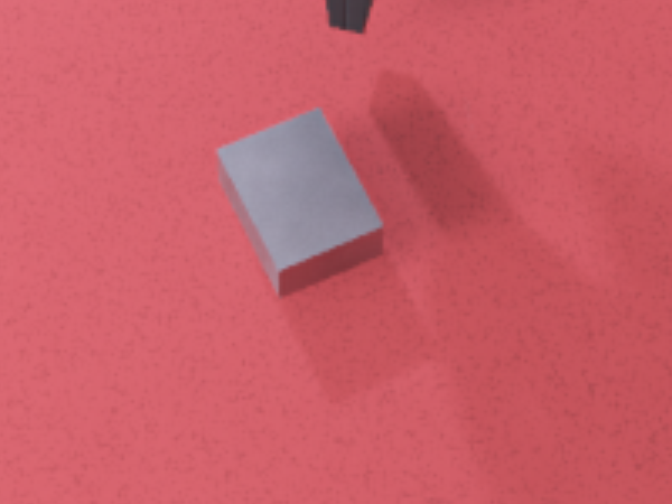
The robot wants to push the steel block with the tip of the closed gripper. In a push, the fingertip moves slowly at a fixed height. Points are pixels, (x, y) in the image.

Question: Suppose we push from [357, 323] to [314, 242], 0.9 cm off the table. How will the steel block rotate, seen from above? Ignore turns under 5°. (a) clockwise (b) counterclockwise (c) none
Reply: c
